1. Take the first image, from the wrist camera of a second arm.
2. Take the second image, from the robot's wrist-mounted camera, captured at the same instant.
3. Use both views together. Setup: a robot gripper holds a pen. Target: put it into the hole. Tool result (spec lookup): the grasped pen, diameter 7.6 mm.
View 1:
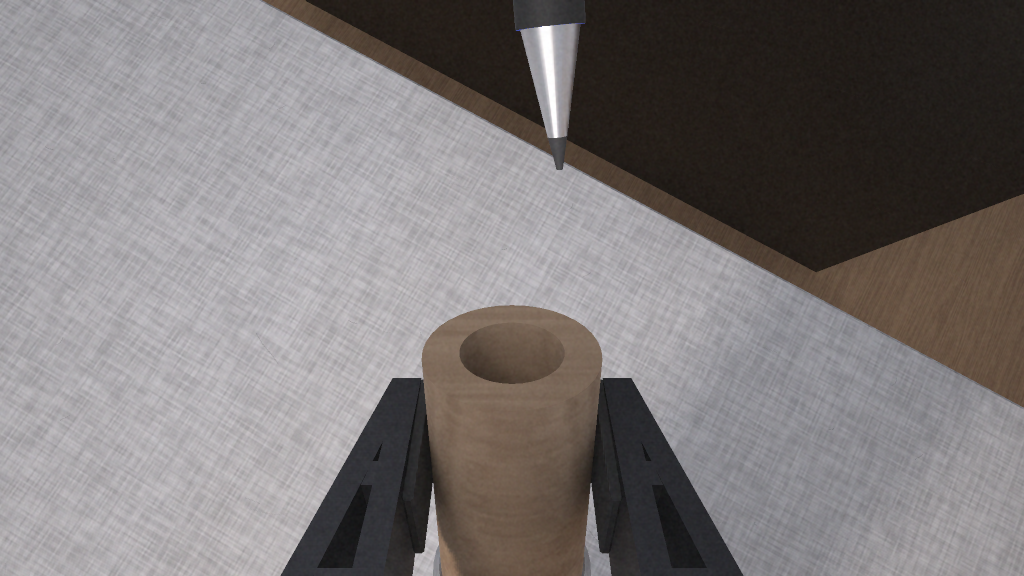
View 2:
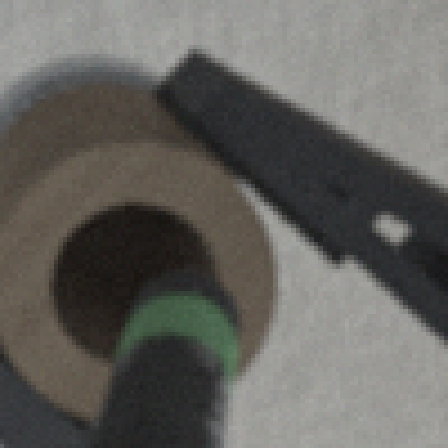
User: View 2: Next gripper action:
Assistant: Swing the pen's rear end 8° right, pivoting on its leading end. Shift the pen 3 mm left and 5 mm down in the image. Then push it straight in.
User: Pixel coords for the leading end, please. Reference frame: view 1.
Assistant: x=559, y=169
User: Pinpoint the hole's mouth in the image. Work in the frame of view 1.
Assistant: x=511, y=350
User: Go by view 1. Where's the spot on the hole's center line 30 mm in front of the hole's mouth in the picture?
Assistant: x=511, y=129
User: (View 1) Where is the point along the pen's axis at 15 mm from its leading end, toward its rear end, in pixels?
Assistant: x=550, y=30
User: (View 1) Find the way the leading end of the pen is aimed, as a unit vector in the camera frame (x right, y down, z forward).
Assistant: [0.10, 0.92, 0.38]
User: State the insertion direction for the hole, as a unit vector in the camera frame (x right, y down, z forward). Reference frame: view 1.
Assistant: [0.00, 0.88, 0.48]
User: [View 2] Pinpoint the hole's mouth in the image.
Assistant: x=134, y=285
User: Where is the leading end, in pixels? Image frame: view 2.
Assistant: x=196, y=281
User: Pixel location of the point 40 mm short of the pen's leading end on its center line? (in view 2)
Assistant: x=166, y=408
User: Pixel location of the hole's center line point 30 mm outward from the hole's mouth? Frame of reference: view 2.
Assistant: x=166, y=364
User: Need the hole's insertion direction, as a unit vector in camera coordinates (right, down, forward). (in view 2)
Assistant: [-0.05, -0.18, 0.98]
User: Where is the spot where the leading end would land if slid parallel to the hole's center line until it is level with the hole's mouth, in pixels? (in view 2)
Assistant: x=166, y=225
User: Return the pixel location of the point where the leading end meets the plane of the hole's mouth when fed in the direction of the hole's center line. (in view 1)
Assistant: x=552, y=344
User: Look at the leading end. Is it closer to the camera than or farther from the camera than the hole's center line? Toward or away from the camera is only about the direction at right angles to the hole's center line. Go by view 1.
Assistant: Farther
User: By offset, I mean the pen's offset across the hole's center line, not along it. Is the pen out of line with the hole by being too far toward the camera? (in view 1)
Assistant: No
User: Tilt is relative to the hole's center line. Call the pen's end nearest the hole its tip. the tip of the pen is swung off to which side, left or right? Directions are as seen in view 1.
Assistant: right
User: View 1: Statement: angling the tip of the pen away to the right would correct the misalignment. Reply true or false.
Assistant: false
